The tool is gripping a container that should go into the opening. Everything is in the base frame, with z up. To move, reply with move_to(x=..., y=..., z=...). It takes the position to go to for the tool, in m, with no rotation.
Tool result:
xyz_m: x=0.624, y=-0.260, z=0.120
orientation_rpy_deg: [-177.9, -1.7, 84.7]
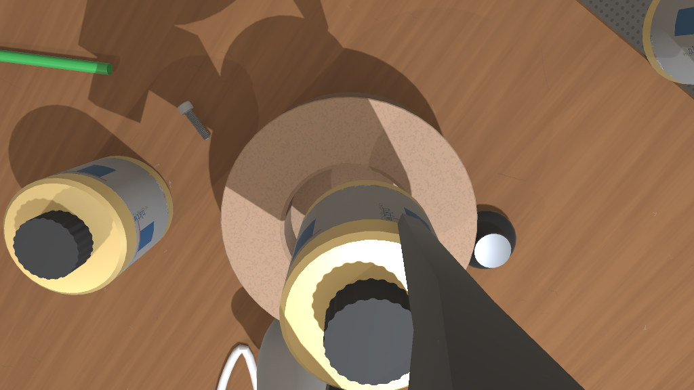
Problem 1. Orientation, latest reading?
[-177.9, -1.7, 84.7]
